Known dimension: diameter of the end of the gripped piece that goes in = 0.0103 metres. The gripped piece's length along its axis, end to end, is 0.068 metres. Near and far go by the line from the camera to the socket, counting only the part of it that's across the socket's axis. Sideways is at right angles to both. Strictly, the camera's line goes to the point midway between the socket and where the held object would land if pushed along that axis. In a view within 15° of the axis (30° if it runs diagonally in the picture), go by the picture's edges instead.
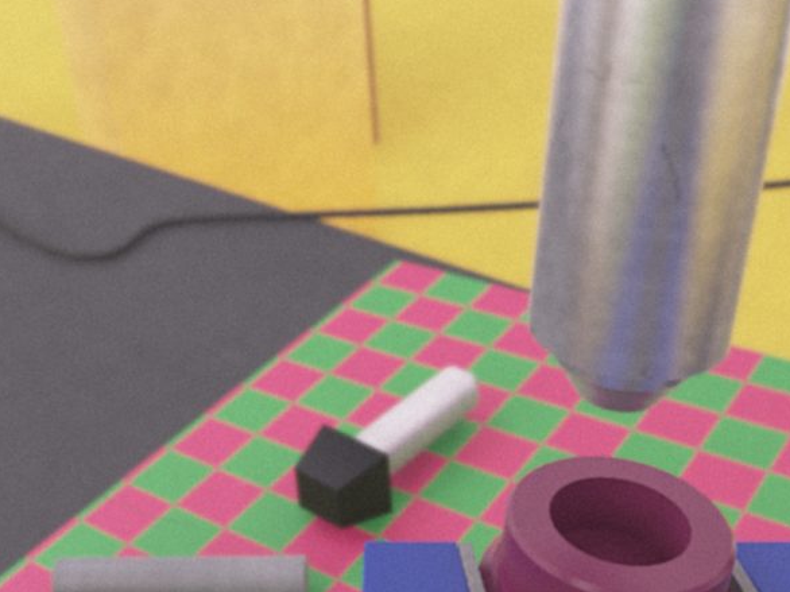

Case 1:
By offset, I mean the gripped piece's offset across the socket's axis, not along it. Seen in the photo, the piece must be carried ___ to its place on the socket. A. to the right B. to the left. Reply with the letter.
A
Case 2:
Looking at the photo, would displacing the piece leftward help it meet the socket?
No
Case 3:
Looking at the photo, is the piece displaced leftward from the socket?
Yes
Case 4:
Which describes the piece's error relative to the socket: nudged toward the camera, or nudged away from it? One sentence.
It's nudged away from the camera.
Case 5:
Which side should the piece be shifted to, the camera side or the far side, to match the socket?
The camera side, 4 mm.
